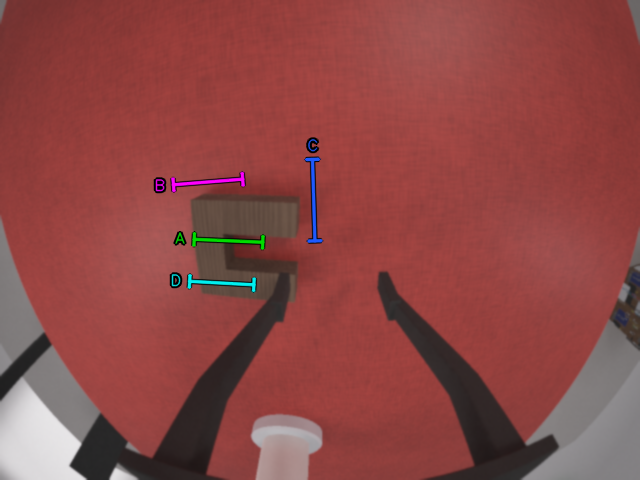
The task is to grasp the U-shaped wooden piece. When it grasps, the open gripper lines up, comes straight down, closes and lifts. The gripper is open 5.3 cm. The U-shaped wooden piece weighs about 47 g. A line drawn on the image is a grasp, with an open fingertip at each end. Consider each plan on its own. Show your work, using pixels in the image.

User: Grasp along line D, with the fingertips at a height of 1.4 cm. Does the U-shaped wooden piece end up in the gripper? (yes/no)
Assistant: Open fingertips: [189, 281] and [253, 284]
Way in: a finger hits the U-shaped wooden piece at [259, 297].
Answer: no

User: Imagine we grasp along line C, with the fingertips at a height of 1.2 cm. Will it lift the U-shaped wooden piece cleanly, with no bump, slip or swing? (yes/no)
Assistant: Open fingertips: [312, 159] and [314, 240]
Way in: clear.
Between the pads: nothing. They close 0.5 cm to the side of it.
Answer: no

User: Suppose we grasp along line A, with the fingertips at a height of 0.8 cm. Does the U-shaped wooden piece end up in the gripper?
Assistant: Open fingertips: [194, 239] and [262, 242]
Way in: clear.
The fingers overlap it by 1.3 cm from their tips.
Width at the pads: 2.1 cm
Once gripped, the pads press on it head-on.
Weight: about 47 g
Center of mass: [241, 247], 2.2 cm horizontally from the middle of where it's gripped
The pads can hold that.
Answer: Yes.
